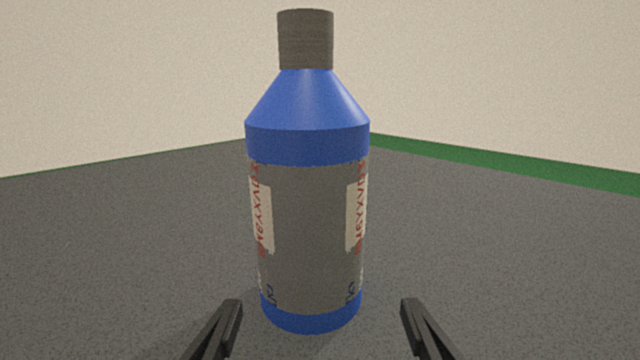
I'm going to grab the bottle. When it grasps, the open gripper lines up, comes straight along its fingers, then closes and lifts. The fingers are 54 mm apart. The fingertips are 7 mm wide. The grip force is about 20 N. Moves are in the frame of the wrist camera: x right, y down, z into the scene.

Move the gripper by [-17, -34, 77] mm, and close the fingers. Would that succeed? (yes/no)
no

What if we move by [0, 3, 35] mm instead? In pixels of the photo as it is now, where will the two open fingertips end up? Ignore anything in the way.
[263, 279] and [378, 278]

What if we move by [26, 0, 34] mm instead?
[319, 274] and [436, 273]
